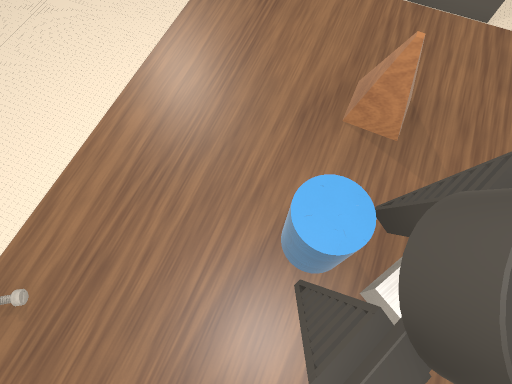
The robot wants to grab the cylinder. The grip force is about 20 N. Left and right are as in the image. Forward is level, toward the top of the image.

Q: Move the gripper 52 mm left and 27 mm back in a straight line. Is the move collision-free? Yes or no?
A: No
